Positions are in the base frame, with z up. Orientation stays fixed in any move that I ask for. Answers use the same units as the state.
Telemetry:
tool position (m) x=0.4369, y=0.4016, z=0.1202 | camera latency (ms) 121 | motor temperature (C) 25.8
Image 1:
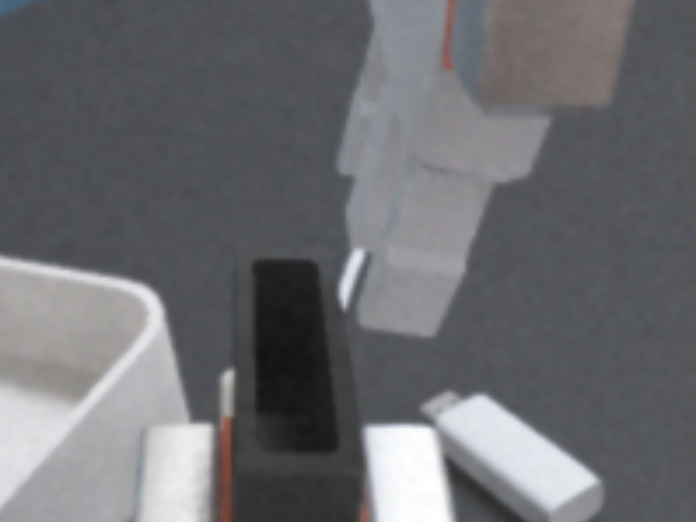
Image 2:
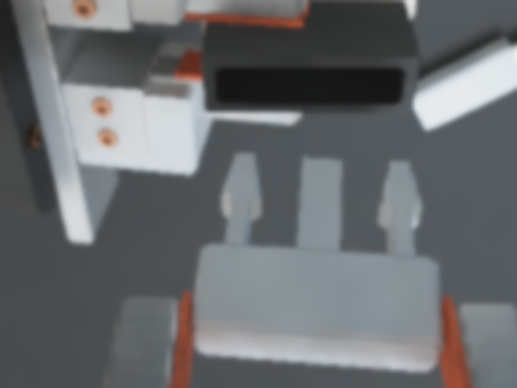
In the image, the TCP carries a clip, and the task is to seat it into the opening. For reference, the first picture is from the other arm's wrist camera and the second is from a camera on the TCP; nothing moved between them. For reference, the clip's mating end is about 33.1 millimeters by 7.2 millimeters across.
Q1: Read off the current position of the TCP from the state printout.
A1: x=0.4369, y=0.4016, z=0.1202

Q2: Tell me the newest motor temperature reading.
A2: 25.8 C

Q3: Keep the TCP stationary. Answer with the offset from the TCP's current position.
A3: x=0.0000, y=0.0000, z=0.0000
